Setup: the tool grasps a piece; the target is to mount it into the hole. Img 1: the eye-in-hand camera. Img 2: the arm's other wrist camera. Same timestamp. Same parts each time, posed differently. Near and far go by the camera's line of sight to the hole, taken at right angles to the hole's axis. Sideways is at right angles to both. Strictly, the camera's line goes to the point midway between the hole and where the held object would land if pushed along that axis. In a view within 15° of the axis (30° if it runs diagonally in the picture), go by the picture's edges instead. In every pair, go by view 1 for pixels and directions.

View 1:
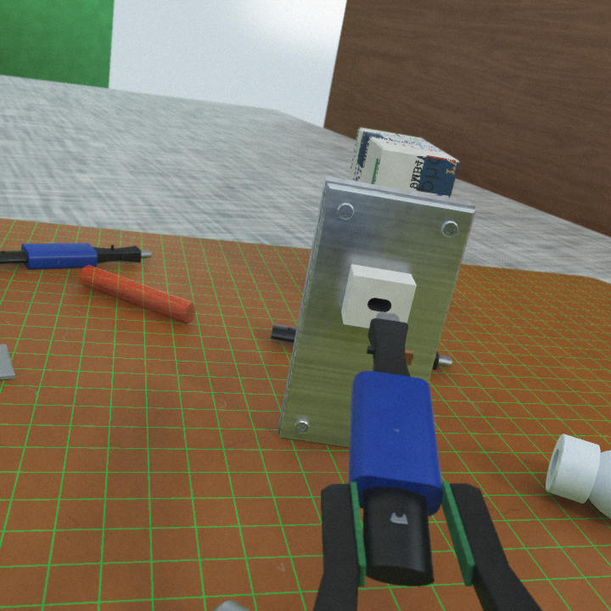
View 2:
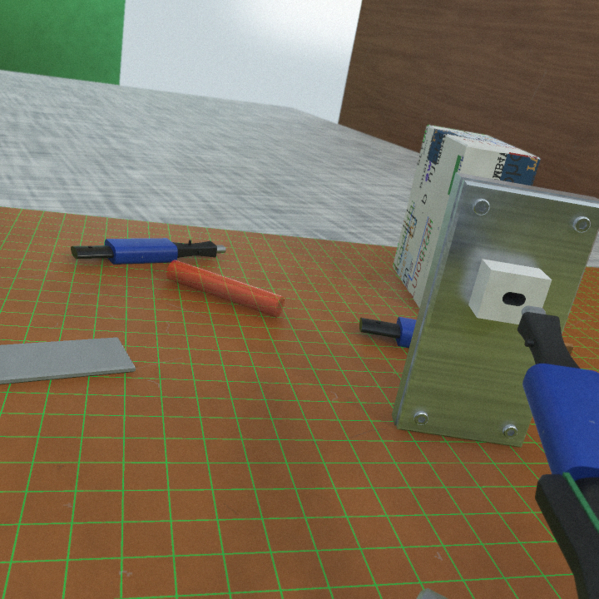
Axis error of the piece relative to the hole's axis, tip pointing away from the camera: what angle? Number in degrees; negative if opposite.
-8
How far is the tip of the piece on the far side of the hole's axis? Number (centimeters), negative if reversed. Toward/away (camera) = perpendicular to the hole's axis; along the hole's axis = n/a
-0.15
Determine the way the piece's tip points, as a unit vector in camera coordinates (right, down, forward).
[0.08, -0.52, 0.85]

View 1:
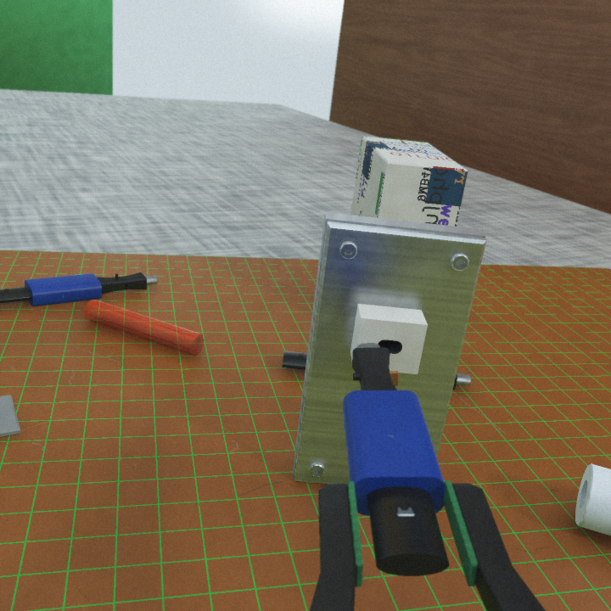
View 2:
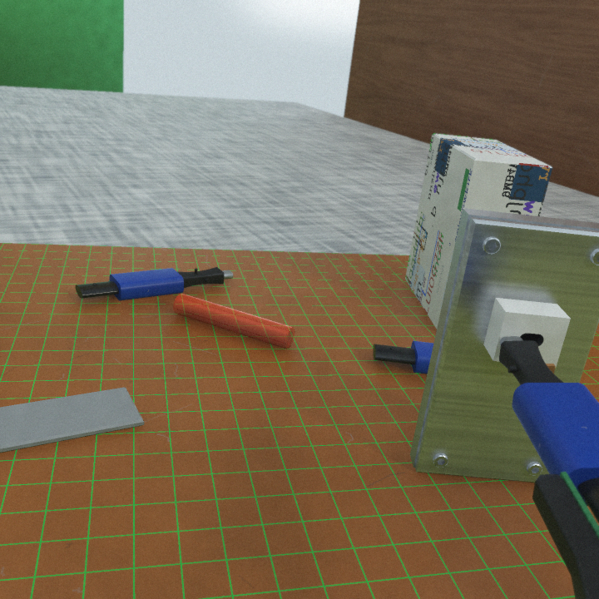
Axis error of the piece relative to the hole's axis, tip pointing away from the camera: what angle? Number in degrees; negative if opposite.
0
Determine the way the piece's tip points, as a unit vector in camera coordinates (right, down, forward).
[0.00, -0.39, 0.92]

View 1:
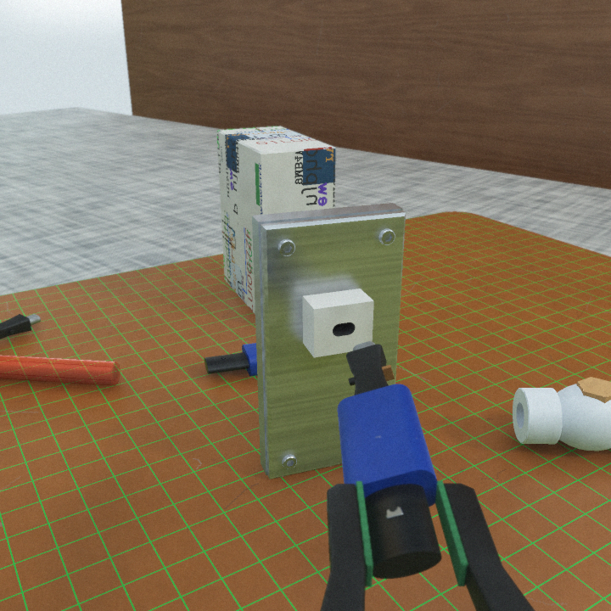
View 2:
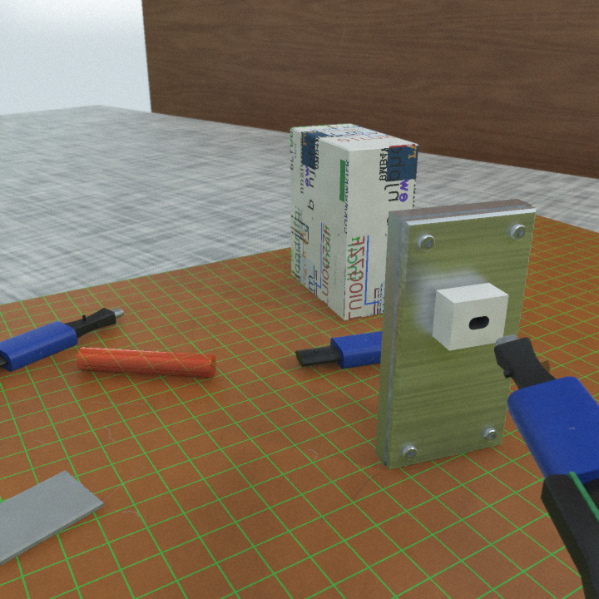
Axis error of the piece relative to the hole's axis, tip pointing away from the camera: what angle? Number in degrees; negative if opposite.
12
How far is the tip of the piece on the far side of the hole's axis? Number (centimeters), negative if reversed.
0.11
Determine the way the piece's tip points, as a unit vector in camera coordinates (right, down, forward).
[0.00, -0.39, 0.92]

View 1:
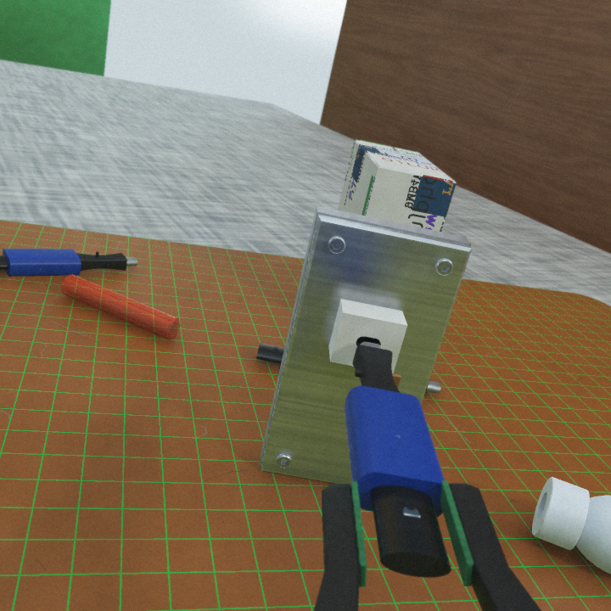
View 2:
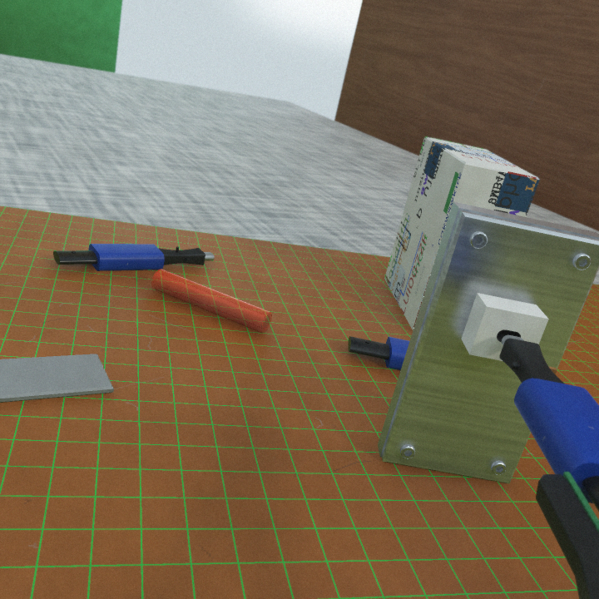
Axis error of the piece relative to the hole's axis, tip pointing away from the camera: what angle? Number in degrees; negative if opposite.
0
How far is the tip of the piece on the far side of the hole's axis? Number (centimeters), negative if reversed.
0.01
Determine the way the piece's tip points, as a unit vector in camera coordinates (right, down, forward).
[0.00, -0.39, 0.92]

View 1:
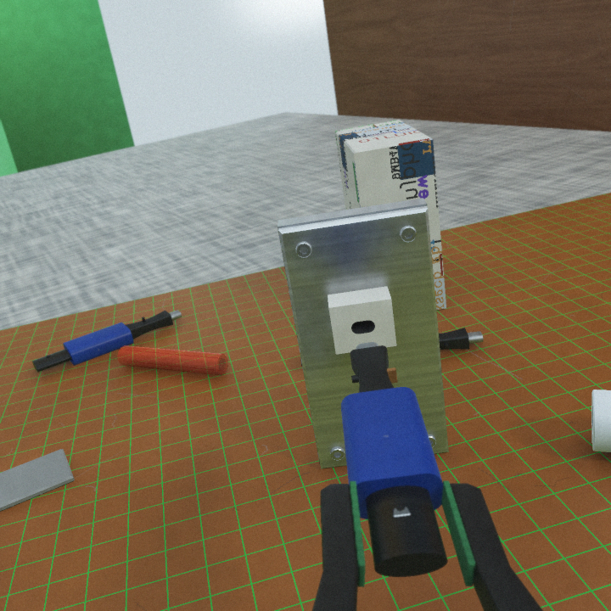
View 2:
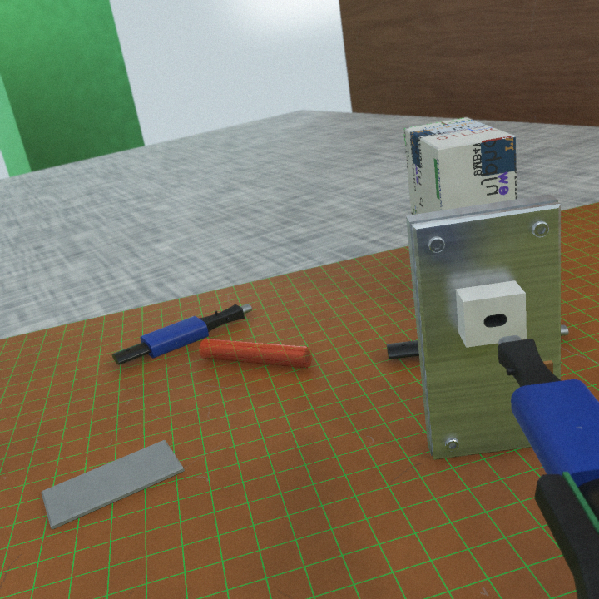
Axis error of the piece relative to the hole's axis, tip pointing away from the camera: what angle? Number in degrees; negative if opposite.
0
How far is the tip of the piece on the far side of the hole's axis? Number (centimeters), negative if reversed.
-0.02
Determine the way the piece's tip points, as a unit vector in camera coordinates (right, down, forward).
[0.00, -0.39, 0.92]
